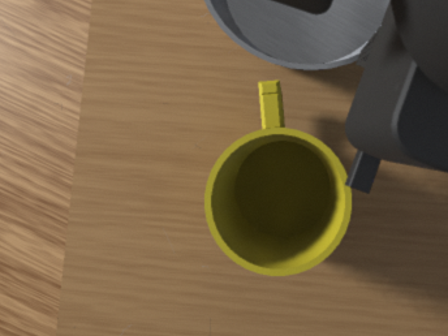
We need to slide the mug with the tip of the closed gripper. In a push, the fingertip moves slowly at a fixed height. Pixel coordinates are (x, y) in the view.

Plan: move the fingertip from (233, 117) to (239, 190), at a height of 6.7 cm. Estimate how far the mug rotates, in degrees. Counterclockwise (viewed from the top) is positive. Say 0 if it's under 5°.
37
